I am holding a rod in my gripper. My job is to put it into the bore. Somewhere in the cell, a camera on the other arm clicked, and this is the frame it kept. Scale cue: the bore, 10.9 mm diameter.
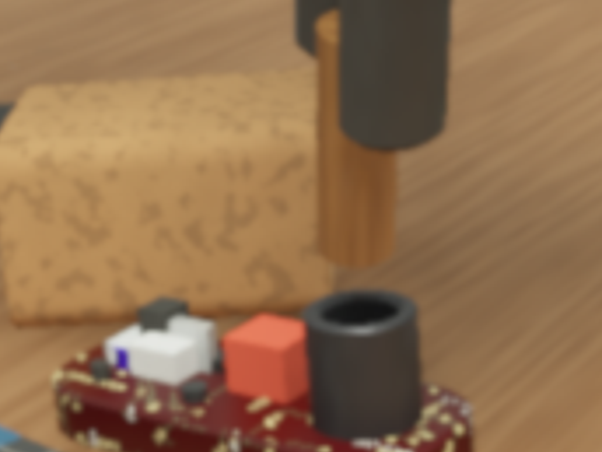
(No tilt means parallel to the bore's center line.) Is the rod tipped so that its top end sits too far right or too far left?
right

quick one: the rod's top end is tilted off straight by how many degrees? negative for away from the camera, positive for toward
+15°

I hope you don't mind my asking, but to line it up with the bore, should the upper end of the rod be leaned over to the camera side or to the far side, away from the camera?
Far side

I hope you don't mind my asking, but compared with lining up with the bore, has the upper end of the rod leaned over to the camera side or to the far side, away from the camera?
Camera side
